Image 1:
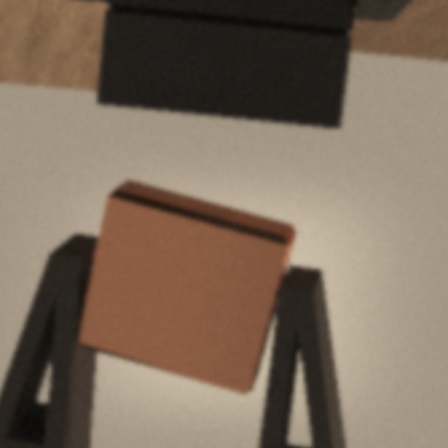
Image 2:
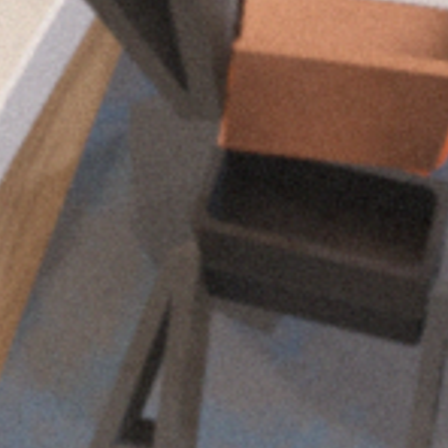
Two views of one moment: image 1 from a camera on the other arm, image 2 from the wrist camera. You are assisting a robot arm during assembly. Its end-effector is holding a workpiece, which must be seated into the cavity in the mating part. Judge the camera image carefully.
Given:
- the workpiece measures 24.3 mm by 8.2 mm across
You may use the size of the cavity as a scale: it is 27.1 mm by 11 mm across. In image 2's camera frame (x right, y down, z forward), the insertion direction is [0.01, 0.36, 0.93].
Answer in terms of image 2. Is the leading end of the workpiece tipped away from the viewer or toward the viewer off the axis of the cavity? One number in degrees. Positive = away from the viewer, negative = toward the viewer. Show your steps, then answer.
If it were straight, the workpiece would be seen about 28° from end-on
It's seen about 30° from end-on
Its tail end leans 30 - 28 = 2° away from the viewer, so its leading end points toward the viewer
Final answer: -2
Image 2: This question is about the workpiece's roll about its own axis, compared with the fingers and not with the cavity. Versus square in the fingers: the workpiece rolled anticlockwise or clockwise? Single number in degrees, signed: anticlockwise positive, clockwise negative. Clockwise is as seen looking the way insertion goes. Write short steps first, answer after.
Across its leading end, its midline runs from (228, 120) to (428, 144)
Square in the fingers, that would run from (228, 120) to (428, 144)
So it's rolled about 0°
Final answer: 0
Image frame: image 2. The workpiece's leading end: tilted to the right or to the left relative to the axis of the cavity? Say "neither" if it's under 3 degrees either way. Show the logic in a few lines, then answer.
Leading end at (328, 132)
20 mm back along its center line: (353, 36)
If it were straight, that would be at (327, 39)
The difference has a component of 26.1 px to the right
At about 9.91 px/mm, that's 26.1 / 9.91 = 2.6 mm
Its tail end leans asin(2.6 / 20) = 7° that way, so its leading end points to the left
Final answer: Left
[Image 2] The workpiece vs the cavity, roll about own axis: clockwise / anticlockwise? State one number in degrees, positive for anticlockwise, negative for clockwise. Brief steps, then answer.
Across its leading end, its midline runs from (228, 120) to (428, 144)
Matched to the cavity, that would run from (232, 104) to (425, 161)
So it's rolled about 11° anticlockwise
Final answer: 11
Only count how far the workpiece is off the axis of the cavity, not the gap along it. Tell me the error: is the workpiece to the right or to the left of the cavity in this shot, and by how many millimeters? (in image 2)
To the right, 0.9 millimeters
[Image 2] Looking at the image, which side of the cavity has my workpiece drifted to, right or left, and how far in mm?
Right, 0.9 mm
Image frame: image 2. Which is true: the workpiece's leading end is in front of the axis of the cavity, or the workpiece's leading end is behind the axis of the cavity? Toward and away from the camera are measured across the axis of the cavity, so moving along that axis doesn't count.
Behind
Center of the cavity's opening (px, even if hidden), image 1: (217, 108)
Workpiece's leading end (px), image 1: (205, 206)
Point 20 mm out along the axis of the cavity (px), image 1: (201, 262)
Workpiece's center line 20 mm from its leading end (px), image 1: (171, 346)
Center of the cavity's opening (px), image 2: (322, 203)
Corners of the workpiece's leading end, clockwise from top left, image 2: (231, 95), (429, 119), (427, 170), (225, 146)
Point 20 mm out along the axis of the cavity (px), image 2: (320, 124)
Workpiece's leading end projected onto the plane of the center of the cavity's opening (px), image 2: (329, 183)
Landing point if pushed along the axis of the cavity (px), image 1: (216, 105)
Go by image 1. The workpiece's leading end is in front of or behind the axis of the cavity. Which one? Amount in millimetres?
Behind, 2.8 mm
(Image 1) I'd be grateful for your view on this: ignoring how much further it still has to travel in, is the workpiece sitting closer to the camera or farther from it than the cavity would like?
farther
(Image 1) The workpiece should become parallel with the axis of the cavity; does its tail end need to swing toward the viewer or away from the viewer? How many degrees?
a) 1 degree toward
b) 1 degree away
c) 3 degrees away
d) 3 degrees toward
d
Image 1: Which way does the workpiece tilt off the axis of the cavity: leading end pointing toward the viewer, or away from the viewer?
Toward
